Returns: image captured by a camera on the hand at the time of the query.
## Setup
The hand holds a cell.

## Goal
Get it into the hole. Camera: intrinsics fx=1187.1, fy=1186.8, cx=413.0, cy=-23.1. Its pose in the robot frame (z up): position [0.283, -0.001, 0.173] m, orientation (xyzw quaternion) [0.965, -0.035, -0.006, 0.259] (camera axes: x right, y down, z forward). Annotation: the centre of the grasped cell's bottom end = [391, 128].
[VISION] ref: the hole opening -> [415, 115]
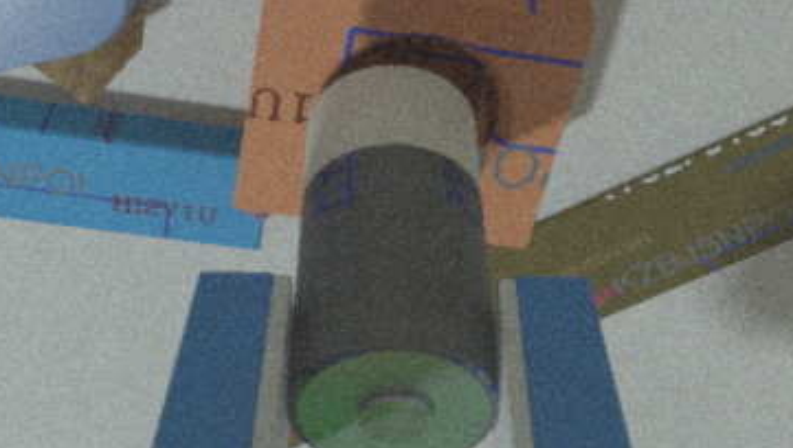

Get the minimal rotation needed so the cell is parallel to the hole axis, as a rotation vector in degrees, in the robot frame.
[-6, 0, 0]
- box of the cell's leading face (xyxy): [307, 63, 475, 187]
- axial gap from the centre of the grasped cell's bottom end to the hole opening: 1.3 mm
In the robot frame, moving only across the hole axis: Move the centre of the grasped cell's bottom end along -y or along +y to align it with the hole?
+y
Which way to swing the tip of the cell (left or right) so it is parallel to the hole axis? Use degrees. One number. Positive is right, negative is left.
+1
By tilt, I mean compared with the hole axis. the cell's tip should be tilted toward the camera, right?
no
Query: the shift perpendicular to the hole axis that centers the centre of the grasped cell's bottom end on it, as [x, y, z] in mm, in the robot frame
[3.7, 1.2, 0.0]
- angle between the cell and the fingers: 6°
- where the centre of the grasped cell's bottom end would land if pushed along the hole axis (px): [391, 123]
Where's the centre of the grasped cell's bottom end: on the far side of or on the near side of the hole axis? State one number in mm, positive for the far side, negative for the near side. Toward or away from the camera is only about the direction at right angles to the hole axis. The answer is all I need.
+1.5
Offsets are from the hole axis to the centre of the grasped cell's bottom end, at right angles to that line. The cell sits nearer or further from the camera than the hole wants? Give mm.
Further, 1.5 mm.
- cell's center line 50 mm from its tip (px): [393, 412]
